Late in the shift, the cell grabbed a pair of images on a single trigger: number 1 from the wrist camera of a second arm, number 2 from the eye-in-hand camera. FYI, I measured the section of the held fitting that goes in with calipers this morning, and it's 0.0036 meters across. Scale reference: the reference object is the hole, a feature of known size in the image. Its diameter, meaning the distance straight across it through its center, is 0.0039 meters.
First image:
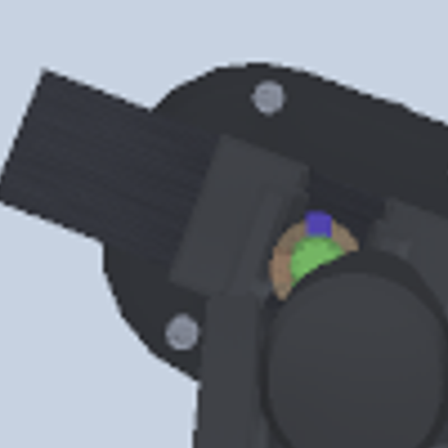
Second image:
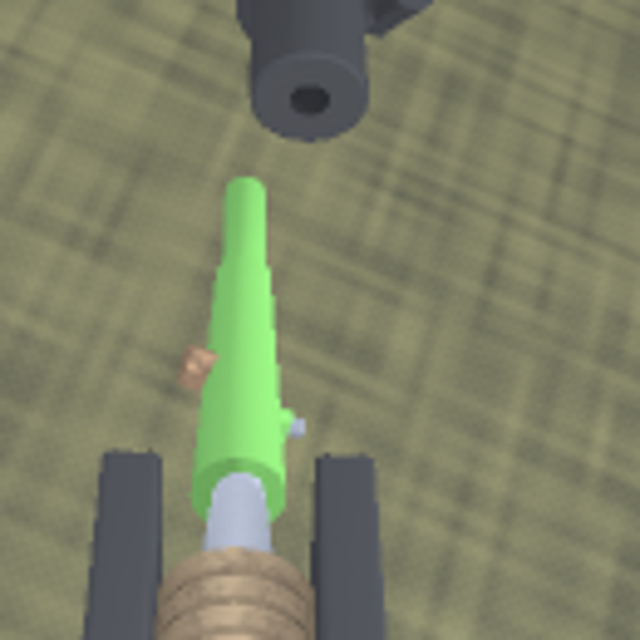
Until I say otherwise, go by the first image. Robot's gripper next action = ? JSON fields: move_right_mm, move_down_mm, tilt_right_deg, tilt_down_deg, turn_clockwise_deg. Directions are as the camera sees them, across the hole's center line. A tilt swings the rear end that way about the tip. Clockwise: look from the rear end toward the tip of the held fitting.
{"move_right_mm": 5.5, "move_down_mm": 2.7, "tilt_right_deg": 4, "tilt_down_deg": -9, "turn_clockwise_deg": 0}

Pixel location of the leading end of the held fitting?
[315, 263]

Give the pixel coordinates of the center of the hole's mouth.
[369, 317]

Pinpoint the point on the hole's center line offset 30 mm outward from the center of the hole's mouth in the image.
[381, 262]

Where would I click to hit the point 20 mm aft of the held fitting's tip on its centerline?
[316, 265]

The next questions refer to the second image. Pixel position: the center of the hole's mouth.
[309, 100]

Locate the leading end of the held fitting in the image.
[245, 193]

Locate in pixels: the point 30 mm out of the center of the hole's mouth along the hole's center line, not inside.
[318, 350]

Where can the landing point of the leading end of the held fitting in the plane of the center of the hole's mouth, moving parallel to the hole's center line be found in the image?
[245, 104]

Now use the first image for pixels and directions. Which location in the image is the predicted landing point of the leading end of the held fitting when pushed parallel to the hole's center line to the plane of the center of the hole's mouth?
[305, 284]

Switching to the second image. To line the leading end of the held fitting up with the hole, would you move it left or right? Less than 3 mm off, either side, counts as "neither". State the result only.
right

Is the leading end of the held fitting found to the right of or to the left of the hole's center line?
left
